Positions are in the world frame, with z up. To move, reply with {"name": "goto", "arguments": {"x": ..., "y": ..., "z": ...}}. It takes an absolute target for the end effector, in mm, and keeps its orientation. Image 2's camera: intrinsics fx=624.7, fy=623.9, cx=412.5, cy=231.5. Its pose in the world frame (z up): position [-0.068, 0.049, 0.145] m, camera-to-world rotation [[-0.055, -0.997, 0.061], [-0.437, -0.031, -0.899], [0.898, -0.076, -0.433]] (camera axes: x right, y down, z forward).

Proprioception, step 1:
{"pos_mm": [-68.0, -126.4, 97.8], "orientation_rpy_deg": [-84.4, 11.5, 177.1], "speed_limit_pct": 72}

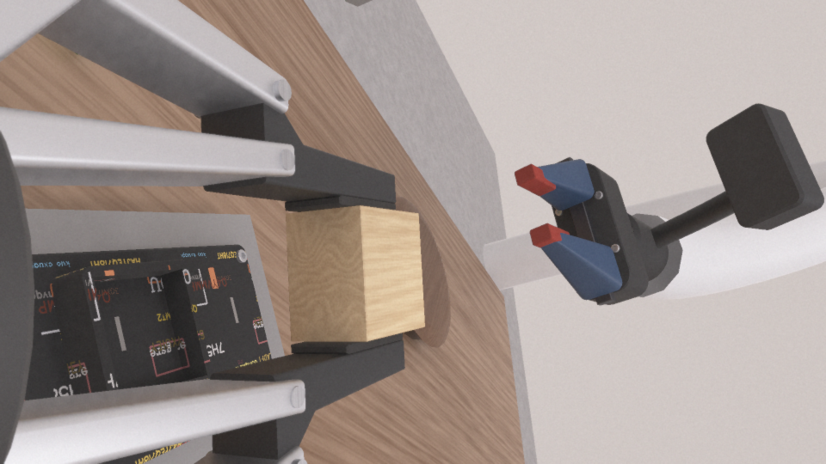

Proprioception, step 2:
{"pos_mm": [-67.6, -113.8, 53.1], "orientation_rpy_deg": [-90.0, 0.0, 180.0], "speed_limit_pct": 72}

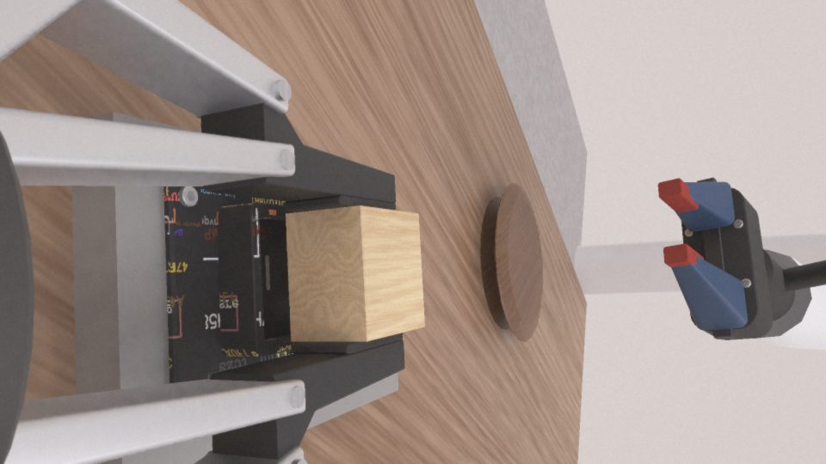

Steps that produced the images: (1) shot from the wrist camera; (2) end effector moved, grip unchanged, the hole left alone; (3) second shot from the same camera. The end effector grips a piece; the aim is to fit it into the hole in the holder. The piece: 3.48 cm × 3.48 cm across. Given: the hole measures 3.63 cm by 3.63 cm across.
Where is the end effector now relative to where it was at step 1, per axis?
[0.4, 12.6, -44.7]
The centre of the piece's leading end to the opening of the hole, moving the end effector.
{"name": "goto", "arguments": {"x": -67.6, "y": -114.0, "z": 44.7}}
